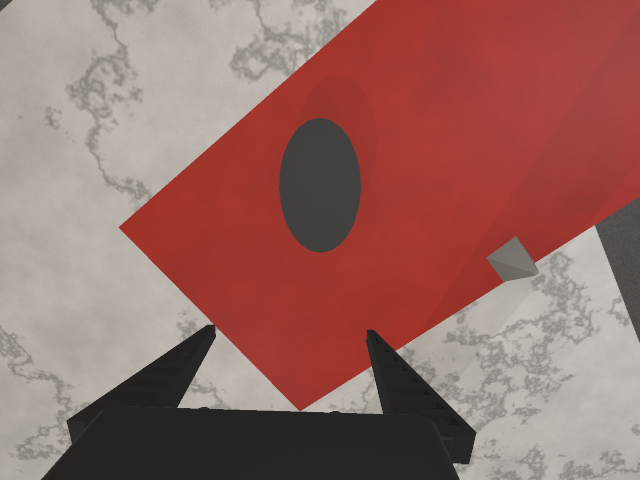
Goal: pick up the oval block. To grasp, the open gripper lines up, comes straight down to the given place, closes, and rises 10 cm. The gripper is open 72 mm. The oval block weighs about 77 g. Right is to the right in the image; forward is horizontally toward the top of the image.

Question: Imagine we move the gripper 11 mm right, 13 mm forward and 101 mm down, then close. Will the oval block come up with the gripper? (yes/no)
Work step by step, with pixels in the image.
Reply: Open fingertips: (271, 244) and (361, 247)
Their height above the table: 11 mm
Way in: clear.
The fingers overlap it by 8 mm from their tips.
They meet a corner or a slope.
That's too steep for friction to hold.
Answer: no
